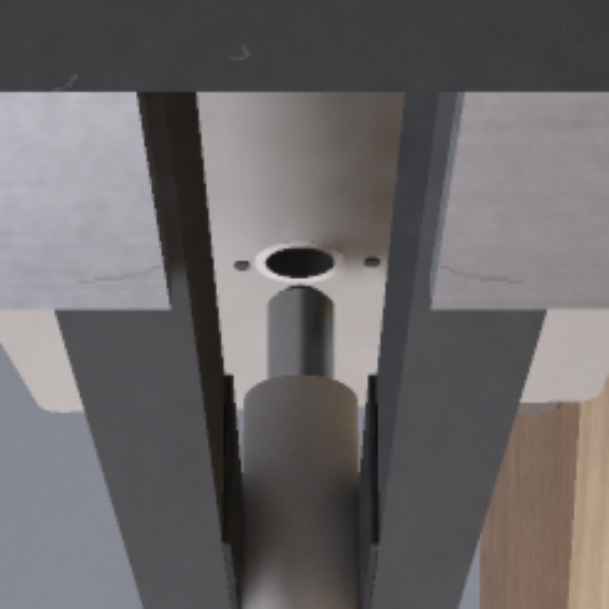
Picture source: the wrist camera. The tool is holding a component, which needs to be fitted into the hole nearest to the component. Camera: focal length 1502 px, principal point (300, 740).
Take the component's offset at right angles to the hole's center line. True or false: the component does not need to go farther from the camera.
False

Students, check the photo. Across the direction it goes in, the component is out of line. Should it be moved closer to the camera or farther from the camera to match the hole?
Farther

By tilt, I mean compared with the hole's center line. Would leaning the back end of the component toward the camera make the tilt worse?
Yes

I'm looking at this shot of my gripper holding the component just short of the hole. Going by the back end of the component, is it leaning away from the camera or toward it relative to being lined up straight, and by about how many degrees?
Toward the camera, 7°

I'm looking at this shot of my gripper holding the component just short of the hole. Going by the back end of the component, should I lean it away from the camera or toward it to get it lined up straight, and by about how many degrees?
Away from the camera, 7°
